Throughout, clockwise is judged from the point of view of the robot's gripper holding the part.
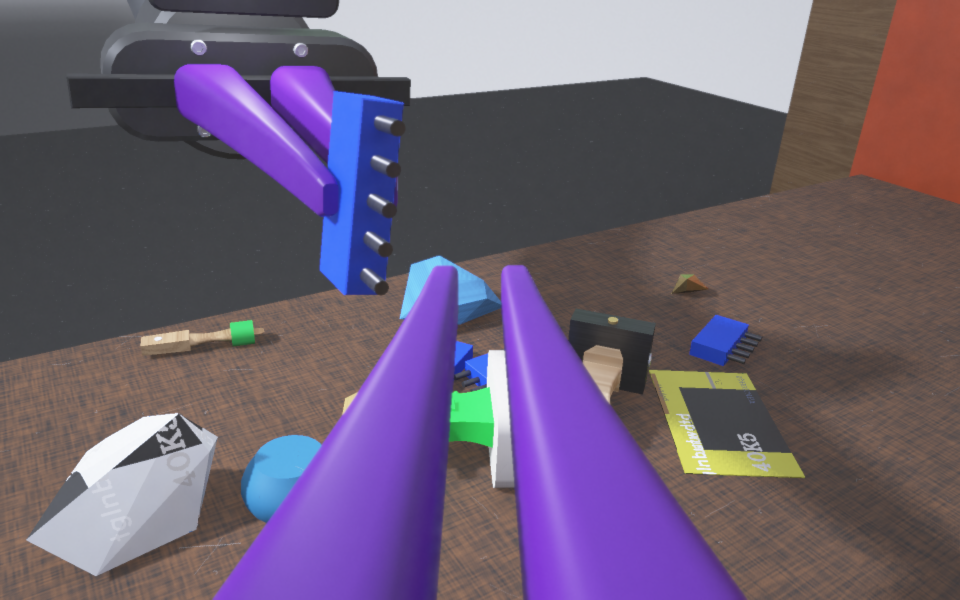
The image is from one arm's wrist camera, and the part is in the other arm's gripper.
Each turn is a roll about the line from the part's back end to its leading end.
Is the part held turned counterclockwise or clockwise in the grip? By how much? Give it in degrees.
7 degrees counterclockwise
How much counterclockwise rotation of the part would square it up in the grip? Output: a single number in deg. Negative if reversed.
-7
